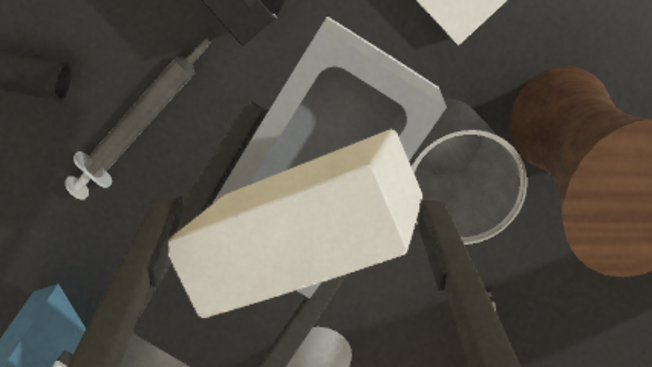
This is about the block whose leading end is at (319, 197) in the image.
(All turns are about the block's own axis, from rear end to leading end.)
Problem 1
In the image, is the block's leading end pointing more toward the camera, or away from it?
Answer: Away

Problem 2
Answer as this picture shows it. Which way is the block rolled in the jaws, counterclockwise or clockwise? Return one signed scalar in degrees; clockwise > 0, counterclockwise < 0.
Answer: -25
